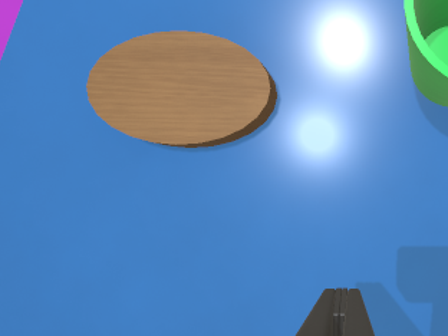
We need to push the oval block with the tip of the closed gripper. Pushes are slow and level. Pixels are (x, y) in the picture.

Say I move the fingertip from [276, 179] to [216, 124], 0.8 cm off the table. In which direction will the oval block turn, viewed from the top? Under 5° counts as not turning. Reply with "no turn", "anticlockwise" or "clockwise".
no turn
